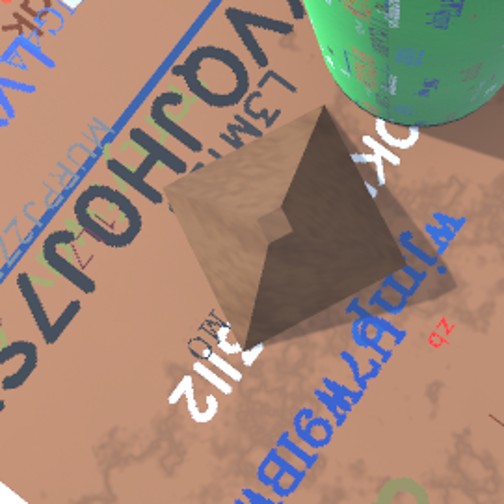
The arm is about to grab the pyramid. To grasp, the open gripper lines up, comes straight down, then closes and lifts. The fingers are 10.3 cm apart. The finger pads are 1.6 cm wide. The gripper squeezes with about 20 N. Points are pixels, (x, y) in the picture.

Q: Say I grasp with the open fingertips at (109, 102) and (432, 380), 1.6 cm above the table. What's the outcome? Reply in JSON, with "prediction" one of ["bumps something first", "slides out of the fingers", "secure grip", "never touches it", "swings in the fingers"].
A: {"prediction": "slides out of the fingers"}
